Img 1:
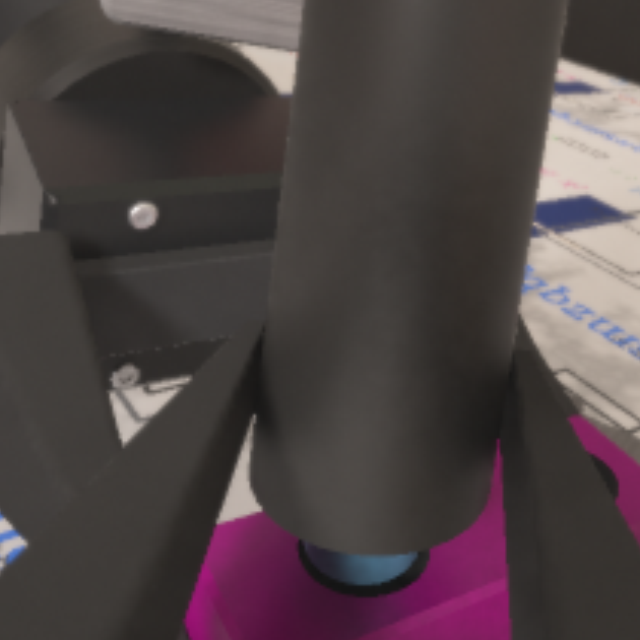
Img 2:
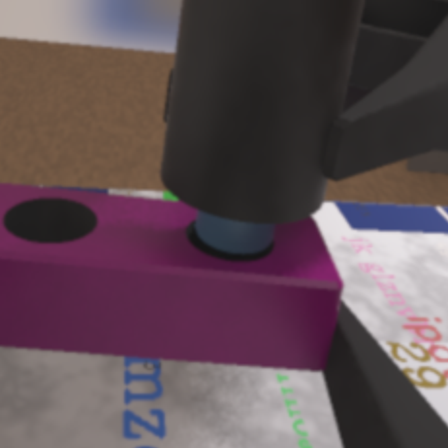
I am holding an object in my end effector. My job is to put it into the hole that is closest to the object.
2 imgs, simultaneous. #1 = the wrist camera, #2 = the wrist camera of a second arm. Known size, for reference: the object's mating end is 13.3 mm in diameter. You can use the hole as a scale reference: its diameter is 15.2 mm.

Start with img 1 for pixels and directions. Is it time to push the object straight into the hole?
Yes. It's lined up and straight, so slide it straight in.
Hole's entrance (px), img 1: (364, 546)
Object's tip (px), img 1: (361, 542)
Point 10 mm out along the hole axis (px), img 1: (375, 467)
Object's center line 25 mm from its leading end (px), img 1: (389, 339)
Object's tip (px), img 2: (233, 233)
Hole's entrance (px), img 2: (230, 236)
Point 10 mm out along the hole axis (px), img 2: (238, 182)
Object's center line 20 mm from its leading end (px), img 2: (251, 121)
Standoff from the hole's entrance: 1 mm
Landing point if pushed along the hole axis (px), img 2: (233, 236)
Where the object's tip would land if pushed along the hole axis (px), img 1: (360, 548)
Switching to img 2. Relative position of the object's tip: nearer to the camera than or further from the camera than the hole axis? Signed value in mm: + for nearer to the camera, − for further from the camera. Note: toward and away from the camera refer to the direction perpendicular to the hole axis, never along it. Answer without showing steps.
0
